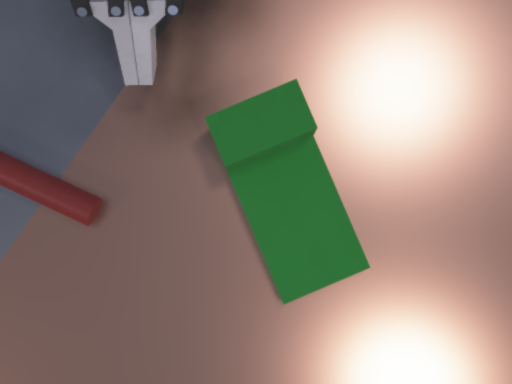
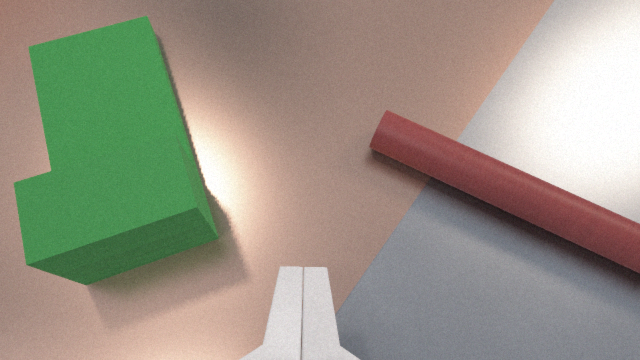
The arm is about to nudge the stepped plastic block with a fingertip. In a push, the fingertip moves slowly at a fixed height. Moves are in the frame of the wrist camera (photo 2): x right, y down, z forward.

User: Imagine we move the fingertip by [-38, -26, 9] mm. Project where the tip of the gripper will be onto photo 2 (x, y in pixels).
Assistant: [182, 203]

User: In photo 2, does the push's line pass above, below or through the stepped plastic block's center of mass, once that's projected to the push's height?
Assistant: Through it

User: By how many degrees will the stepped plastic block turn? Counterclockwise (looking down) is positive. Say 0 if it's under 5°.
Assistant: 0
